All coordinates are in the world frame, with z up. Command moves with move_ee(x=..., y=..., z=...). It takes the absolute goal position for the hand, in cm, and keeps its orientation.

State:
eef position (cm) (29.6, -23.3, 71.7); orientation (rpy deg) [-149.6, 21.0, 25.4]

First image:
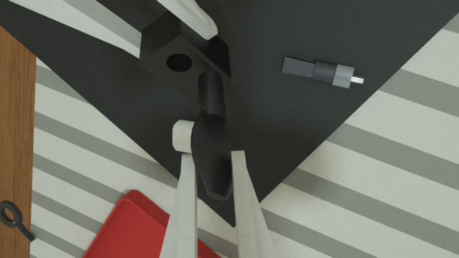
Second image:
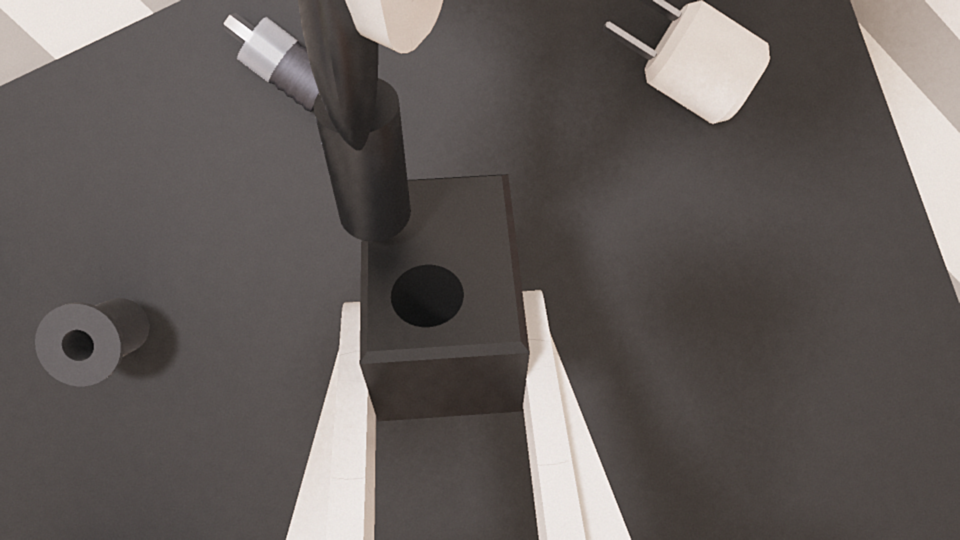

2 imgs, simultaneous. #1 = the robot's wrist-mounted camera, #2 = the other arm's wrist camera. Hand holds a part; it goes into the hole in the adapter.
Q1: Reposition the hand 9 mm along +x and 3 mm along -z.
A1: move_ee(x=30.5, y=-23.3, z=71.4)
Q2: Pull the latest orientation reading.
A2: [-149.6, 21.0, 25.4]
